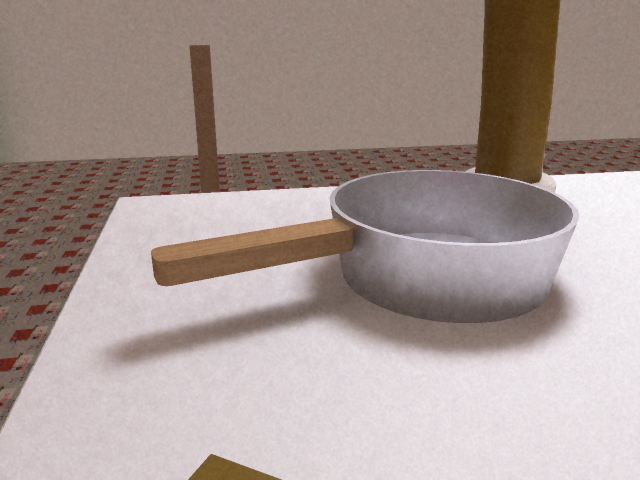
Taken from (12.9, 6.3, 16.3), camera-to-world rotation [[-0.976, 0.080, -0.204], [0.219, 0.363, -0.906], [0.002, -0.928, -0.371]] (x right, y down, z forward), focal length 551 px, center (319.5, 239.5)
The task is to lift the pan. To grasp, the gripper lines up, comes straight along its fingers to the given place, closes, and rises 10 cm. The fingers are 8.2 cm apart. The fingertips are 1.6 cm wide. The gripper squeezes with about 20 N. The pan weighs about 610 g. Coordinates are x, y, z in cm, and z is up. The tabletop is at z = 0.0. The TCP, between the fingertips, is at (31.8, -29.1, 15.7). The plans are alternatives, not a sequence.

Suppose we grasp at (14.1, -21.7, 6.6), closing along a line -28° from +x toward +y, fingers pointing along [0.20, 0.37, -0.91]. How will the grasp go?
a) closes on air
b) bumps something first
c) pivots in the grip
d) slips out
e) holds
a

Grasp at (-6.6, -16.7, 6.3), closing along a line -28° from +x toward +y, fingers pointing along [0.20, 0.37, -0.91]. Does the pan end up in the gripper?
No.
